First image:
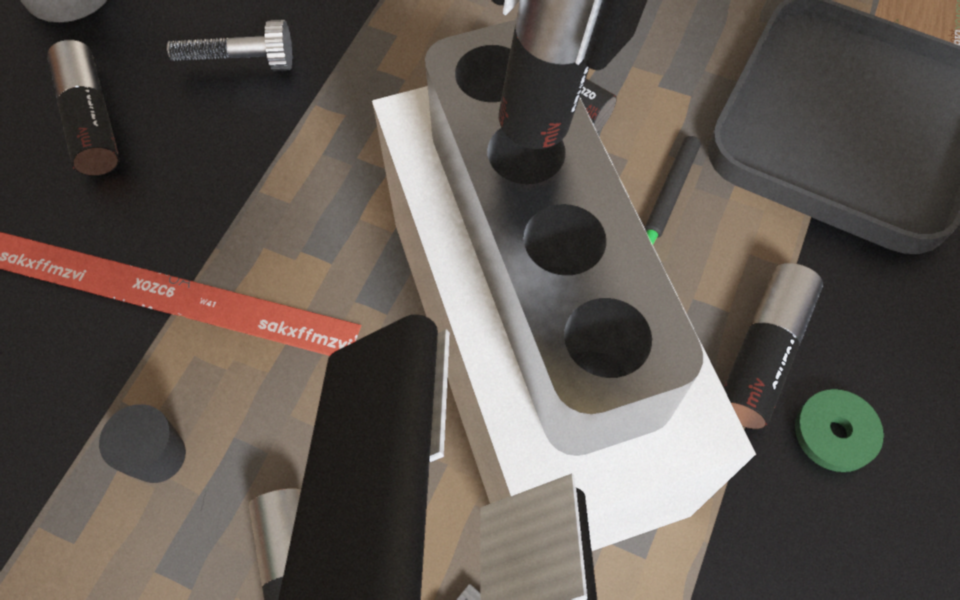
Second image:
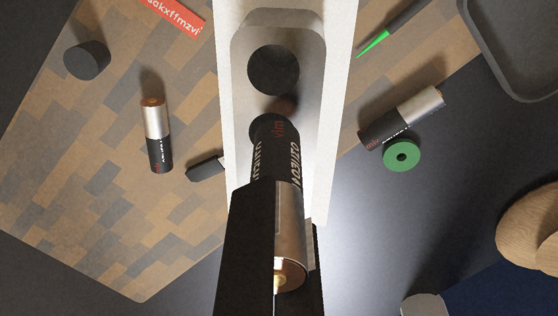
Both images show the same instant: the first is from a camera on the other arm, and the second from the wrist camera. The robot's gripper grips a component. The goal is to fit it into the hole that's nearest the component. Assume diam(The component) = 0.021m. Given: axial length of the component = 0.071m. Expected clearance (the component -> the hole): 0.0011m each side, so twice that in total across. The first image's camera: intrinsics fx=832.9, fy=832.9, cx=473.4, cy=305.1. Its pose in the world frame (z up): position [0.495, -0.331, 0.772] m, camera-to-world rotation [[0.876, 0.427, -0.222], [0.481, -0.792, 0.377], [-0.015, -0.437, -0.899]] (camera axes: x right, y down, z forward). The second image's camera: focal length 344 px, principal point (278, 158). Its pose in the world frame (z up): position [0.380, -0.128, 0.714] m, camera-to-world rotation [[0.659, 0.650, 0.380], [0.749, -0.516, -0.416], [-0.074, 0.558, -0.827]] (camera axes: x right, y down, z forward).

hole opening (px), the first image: (526, 151)
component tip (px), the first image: (534, 118)
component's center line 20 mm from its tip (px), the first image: (545, 75)
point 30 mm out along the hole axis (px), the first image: (531, 83)
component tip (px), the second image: (277, 138)
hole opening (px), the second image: (272, 134)
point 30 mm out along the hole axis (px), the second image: (265, 170)
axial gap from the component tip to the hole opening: 10.0 mm
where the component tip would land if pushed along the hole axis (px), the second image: (278, 128)
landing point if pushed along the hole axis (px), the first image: (532, 139)
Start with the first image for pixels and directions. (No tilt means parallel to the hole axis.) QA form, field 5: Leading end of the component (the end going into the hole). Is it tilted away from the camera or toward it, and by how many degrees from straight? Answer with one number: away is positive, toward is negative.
4°
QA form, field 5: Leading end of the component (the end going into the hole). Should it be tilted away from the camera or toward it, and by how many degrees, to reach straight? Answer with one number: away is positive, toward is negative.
-4°
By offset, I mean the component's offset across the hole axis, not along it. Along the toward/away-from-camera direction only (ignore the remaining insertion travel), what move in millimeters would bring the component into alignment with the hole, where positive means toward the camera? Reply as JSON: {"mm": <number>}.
{"mm": 4.5}
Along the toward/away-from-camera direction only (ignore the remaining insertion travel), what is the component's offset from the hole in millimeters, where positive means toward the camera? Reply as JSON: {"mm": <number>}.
{"mm": -4.5}
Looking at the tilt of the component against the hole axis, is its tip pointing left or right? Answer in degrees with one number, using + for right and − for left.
-6
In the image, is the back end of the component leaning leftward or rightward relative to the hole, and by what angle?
Rightward, 6°
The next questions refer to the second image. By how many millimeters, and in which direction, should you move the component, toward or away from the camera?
3.8 mm away from the camera
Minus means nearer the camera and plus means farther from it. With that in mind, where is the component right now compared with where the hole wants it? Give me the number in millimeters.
-3.8 mm
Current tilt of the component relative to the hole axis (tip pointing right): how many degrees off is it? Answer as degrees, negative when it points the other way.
-5
